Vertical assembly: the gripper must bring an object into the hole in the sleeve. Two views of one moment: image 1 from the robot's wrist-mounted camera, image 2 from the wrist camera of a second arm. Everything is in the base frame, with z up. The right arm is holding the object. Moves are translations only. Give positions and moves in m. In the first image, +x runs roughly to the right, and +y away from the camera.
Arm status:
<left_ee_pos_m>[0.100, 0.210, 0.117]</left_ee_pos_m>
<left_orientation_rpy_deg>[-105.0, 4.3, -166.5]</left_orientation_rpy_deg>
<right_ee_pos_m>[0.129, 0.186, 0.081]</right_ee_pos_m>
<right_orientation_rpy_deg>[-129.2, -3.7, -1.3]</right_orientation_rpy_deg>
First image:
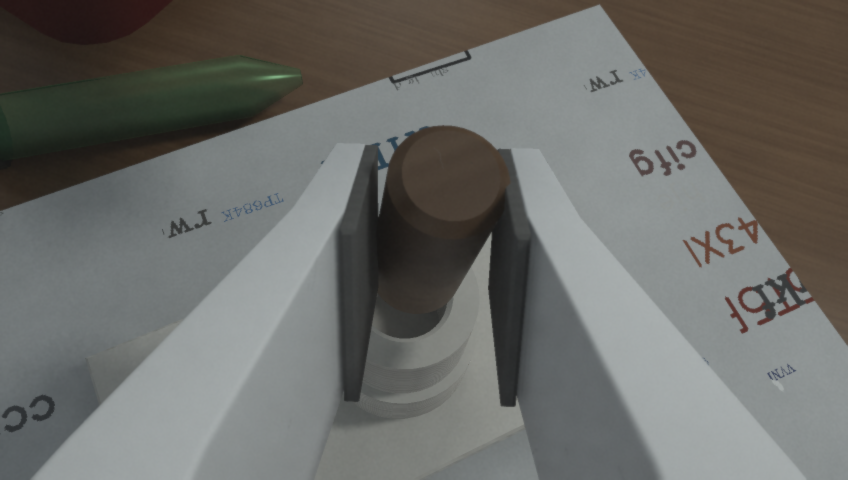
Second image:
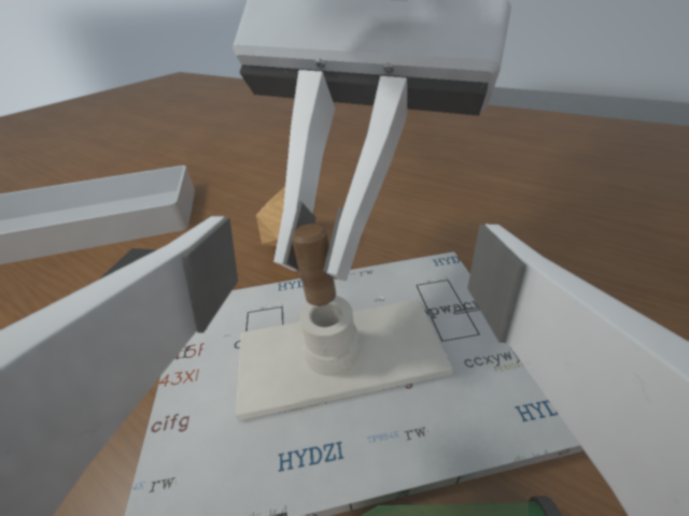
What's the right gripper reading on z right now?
0.081
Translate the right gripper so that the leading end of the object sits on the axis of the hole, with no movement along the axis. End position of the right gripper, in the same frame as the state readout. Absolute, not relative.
[0.128, 0.186, 0.081]
